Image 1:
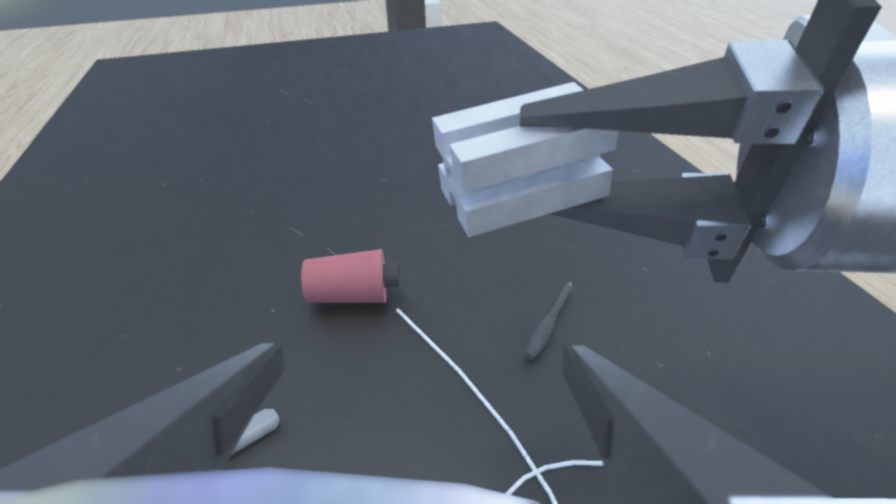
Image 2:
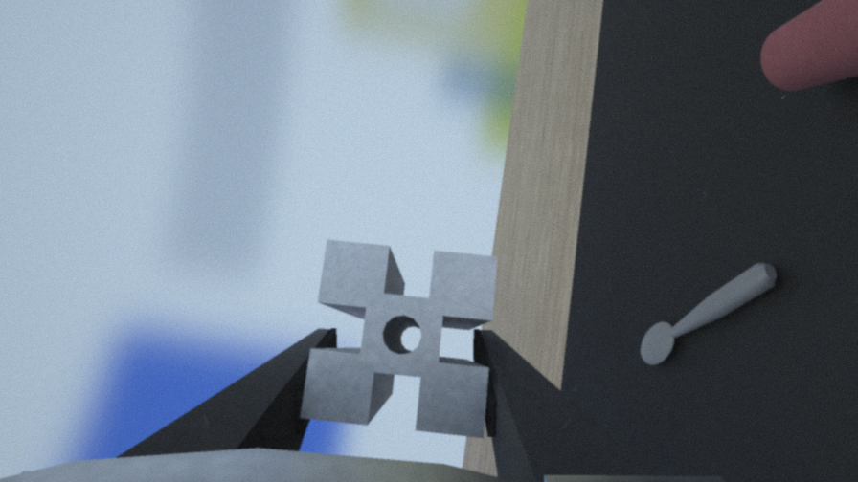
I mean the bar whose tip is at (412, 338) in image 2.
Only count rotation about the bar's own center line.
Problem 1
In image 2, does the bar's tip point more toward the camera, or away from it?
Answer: away
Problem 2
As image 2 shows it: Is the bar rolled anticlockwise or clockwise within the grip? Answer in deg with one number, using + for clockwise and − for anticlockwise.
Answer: 6
